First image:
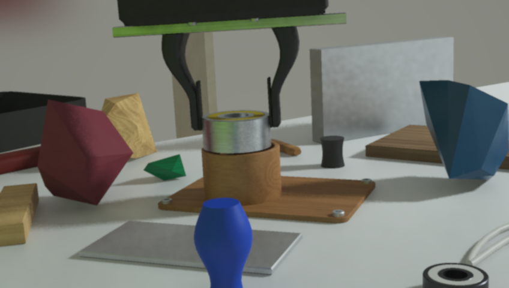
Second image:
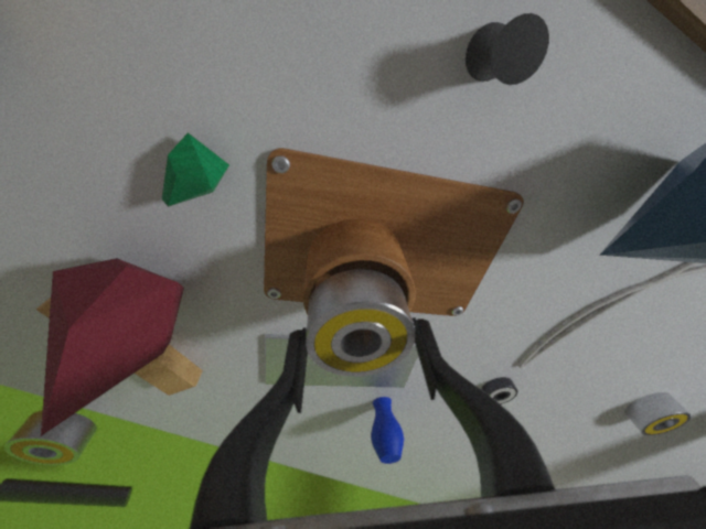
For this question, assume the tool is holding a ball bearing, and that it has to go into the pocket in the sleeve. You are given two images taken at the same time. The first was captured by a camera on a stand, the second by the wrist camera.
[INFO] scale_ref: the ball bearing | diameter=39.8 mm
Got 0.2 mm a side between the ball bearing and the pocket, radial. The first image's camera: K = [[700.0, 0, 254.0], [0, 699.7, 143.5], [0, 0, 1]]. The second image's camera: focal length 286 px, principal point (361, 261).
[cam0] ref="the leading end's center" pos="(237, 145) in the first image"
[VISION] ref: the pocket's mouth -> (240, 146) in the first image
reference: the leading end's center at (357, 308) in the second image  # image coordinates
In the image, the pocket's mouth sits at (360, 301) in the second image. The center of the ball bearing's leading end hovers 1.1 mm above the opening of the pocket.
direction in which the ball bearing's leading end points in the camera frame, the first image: [0.04, 0.98, 0.20]
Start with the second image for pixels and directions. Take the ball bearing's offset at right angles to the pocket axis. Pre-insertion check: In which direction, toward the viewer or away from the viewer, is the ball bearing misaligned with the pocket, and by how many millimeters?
Away from the viewer, 2.7 mm
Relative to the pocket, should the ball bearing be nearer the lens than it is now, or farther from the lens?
Nearer
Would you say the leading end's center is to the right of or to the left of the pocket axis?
left
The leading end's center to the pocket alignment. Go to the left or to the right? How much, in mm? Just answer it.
1.5 mm right
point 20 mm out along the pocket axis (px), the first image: (238, 113)
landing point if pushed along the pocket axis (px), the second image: (357, 306)
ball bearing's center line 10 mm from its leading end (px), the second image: (359, 326)
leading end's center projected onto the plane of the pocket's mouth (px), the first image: (237, 147)
